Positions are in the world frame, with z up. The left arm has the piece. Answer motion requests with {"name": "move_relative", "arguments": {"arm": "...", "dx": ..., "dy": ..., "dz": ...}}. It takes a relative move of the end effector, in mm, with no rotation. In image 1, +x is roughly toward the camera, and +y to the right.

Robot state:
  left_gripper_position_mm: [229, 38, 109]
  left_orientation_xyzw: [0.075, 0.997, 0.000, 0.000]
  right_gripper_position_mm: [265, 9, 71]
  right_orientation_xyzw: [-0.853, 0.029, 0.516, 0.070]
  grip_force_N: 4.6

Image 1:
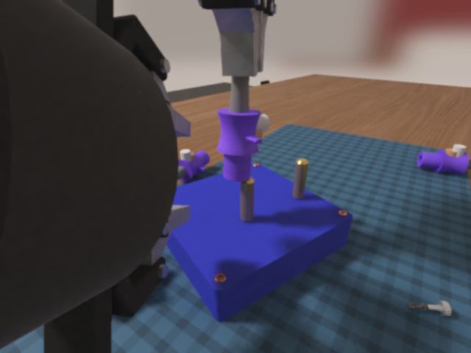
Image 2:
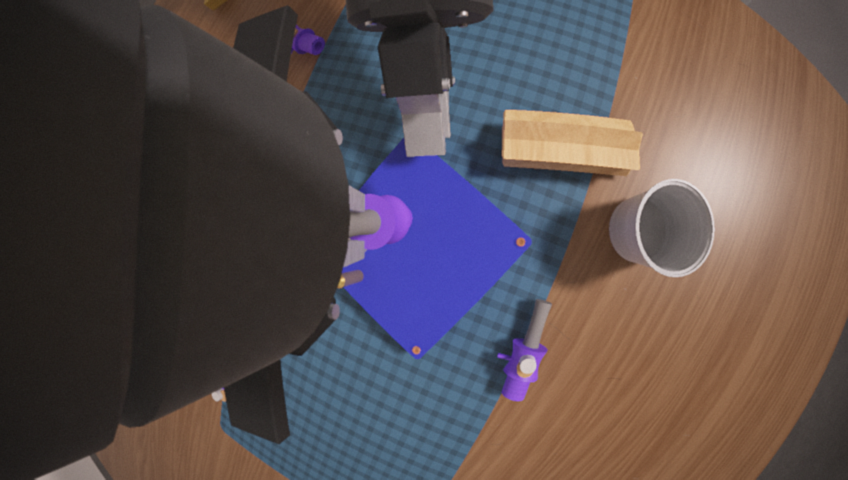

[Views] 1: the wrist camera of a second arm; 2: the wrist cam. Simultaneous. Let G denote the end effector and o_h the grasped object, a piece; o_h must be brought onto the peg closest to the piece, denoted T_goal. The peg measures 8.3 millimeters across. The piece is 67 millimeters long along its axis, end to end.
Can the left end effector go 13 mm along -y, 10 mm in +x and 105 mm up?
{"name": "move_relative", "arguments": {"arm": "left", "dx": 10, "dy": -13, "dz": 105}}
